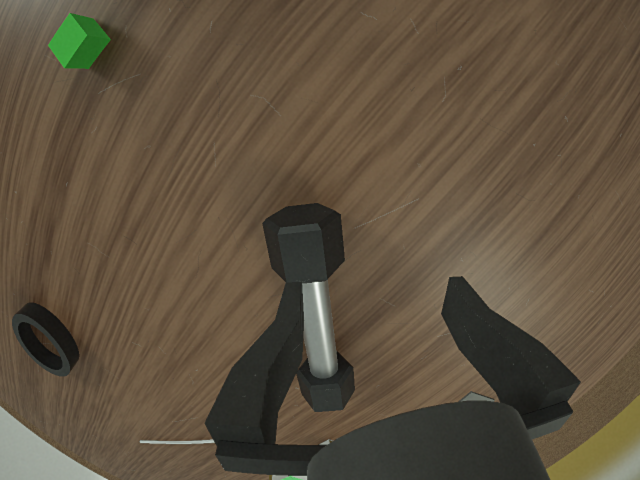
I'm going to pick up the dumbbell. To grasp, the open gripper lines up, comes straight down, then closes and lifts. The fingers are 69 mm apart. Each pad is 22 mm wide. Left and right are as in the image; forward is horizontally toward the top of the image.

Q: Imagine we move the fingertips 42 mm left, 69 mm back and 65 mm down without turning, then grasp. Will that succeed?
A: Yes.
